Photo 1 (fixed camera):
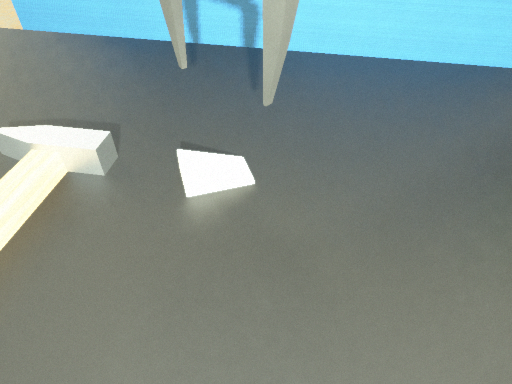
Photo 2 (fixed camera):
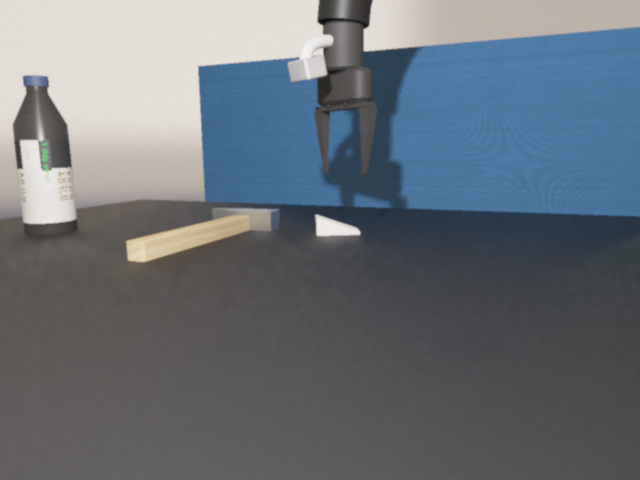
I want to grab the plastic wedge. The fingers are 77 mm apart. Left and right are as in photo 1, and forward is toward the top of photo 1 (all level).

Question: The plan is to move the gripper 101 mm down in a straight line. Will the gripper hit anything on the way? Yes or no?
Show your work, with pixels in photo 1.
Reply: Path of the gripper's tip: (222, 85) to (227, 194)
Height above the table: 73 mm to -27 mm
After 74 mm, a finger hits the table at (195, 149).
Answer: Yes
